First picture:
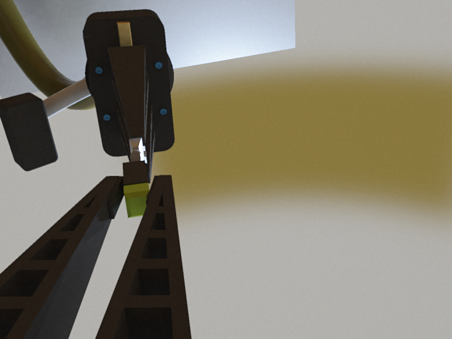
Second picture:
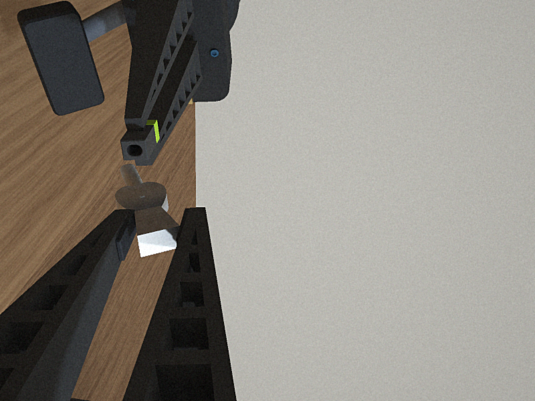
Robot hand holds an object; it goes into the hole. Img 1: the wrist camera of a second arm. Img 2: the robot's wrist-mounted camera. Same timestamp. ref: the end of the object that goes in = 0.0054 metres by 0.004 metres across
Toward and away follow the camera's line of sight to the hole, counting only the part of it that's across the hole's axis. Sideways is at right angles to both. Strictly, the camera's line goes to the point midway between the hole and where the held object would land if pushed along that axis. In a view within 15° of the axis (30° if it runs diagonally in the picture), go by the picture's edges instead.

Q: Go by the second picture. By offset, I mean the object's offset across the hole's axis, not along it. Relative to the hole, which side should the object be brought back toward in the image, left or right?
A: Left

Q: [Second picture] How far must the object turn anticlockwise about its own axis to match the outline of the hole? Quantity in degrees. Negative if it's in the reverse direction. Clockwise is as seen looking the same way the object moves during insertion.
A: 0

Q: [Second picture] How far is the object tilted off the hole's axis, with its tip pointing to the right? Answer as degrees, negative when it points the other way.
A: -20

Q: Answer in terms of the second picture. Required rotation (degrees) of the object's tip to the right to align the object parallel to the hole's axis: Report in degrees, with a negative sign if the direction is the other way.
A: 20

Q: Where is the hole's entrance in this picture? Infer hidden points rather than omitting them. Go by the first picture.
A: (135, 172)

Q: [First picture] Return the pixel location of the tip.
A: (135, 157)

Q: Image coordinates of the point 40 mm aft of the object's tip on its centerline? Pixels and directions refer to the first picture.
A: (138, 153)

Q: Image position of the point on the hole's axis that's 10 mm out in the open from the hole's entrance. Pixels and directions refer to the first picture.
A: (133, 160)

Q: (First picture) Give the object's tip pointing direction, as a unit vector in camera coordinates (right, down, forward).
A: [0.17, 0.07, -0.98]

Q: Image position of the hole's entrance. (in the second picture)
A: (134, 150)

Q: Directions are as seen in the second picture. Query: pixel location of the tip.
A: (127, 169)

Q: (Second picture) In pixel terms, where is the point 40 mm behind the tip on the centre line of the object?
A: (152, 223)

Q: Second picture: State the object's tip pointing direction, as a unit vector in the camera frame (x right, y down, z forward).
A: [-0.40, -0.44, 0.81]

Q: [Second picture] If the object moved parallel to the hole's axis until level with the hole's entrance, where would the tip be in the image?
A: (137, 152)

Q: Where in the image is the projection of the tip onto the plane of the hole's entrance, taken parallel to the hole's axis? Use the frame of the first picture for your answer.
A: (137, 174)

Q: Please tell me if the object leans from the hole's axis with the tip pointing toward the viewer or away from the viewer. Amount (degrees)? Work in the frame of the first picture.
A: toward, 23 deg

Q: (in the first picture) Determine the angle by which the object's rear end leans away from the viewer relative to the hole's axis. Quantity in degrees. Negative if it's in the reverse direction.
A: 23
